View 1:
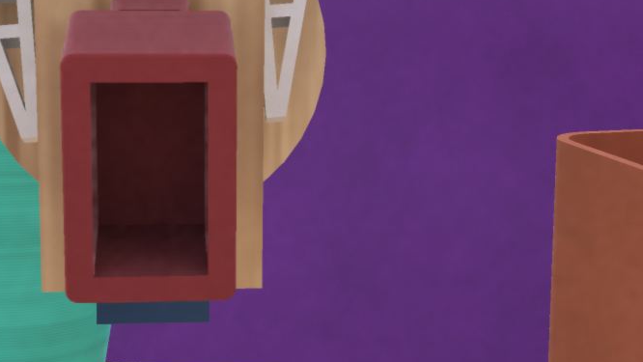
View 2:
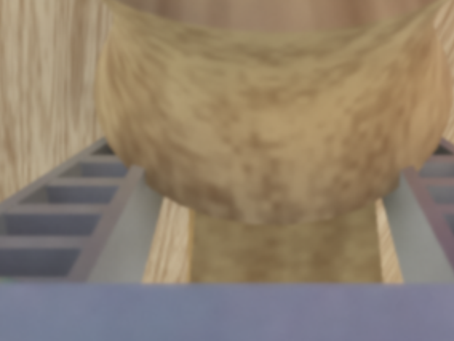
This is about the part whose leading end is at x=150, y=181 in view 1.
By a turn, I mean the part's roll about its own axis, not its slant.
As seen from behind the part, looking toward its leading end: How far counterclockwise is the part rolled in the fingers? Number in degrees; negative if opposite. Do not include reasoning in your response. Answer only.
5

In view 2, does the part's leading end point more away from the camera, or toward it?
away
